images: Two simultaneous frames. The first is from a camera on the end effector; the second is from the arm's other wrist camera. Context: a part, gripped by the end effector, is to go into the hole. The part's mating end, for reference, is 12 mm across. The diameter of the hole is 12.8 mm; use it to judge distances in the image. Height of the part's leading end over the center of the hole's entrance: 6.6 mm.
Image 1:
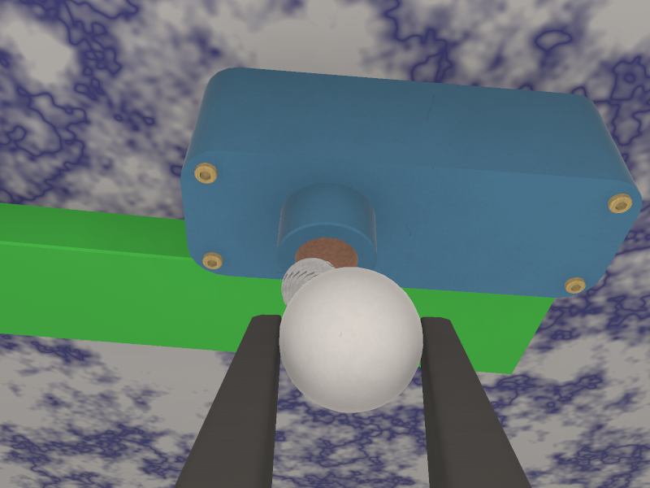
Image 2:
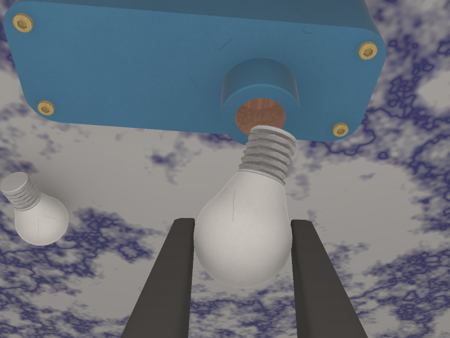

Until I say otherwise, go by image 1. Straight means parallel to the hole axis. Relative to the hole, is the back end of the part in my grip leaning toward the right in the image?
Yes
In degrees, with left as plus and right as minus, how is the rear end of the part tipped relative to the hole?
-16°
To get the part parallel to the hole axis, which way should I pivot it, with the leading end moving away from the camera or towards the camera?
Towards
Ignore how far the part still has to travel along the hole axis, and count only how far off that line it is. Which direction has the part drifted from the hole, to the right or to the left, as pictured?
It has drifted to the left.
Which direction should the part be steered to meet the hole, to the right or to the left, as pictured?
It should be steered to the right.
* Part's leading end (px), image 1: (310, 285)
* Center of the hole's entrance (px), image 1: (326, 260)
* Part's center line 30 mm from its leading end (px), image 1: (359, 349)
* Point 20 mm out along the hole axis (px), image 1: (324, 341)
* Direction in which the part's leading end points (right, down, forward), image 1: [-0.27, -0.26, 0.93]
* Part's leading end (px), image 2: (274, 135)
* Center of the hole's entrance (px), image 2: (260, 118)
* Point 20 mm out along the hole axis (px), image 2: (263, 175)
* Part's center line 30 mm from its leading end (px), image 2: (237, 255)
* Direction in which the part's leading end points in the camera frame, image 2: [0.31, -0.92, 0.24]
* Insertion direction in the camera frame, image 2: [0.02, -0.71, 0.70]
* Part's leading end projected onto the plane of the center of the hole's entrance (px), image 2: (272, 118)
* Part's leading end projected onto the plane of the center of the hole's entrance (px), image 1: (311, 260)
